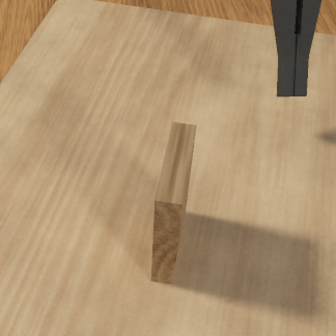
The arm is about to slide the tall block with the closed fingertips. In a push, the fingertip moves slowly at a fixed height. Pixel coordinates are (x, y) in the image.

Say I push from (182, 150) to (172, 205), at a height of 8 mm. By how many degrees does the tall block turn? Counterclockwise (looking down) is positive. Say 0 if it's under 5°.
0

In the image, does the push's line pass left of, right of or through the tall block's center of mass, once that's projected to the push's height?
Through it

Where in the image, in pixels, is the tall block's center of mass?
(172, 207)

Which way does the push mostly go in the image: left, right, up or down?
down
